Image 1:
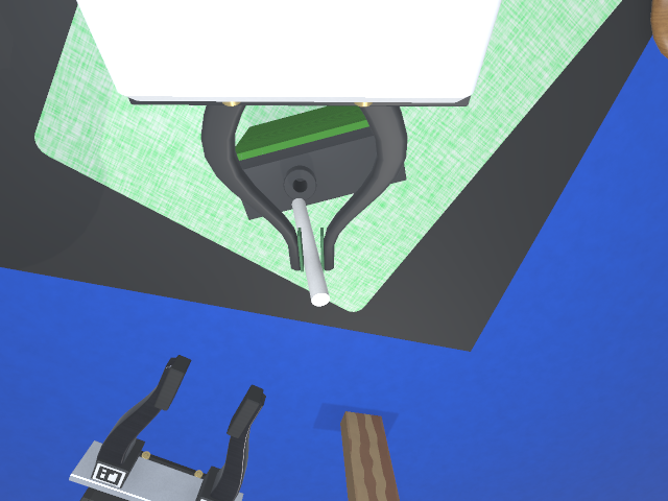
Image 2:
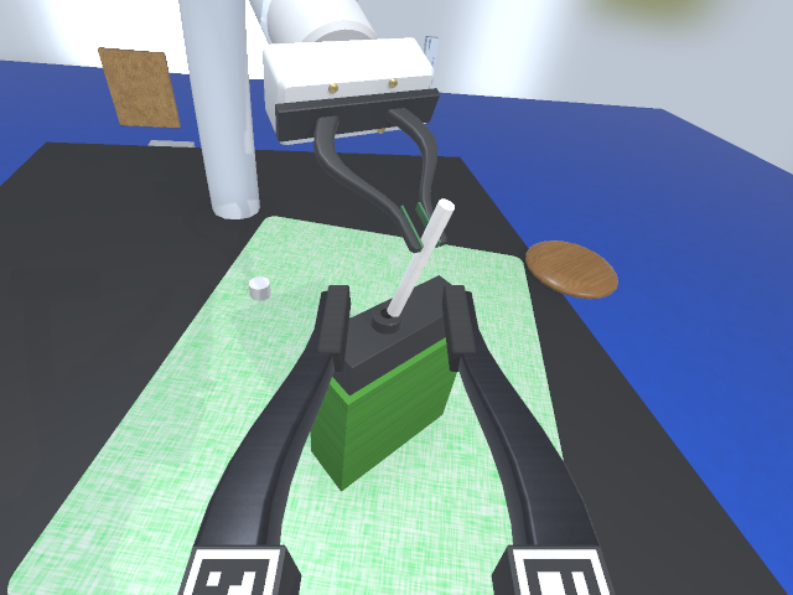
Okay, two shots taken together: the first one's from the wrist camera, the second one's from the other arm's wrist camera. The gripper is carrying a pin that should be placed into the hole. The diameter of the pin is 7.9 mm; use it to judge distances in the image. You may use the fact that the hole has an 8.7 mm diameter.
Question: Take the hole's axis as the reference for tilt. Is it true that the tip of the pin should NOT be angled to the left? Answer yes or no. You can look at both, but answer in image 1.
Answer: yes
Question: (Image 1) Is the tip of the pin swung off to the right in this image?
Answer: No.
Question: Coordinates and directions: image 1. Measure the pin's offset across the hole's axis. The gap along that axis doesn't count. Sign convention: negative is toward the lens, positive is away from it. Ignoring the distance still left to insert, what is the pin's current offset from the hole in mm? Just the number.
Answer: 8.2
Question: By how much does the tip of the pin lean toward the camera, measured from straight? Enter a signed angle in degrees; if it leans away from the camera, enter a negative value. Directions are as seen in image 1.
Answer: 11°
